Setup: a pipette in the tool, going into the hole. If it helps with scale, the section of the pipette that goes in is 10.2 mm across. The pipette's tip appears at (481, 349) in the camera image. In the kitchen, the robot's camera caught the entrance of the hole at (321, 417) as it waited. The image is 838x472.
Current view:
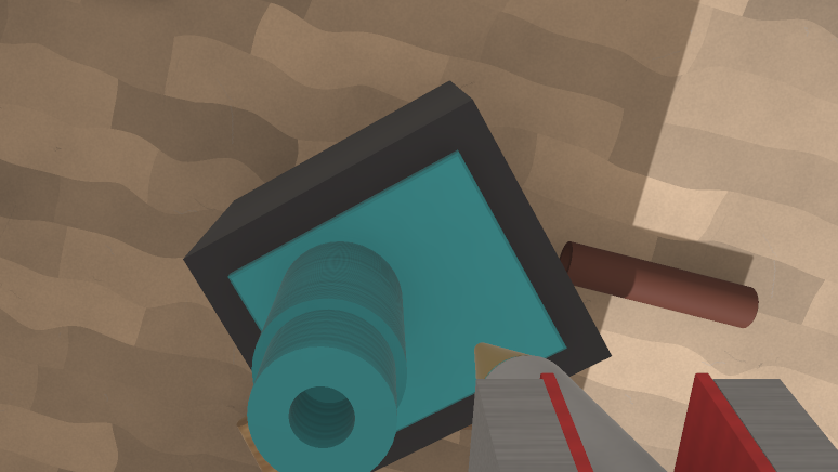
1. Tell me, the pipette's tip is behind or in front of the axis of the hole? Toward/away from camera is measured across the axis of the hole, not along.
In front
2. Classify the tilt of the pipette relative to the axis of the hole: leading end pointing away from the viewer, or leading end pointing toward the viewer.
Away
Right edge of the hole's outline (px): (355, 417)
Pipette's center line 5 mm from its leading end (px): (493, 363)
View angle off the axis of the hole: 28 degrees
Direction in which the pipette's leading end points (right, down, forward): [-0.11, -0.13, 0.99]
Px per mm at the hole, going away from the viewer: 5.8
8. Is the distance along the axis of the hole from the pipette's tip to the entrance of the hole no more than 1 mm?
No
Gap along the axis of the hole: 16.9 mm
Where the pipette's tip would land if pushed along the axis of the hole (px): (468, 305)
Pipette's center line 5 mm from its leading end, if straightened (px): (486, 365)
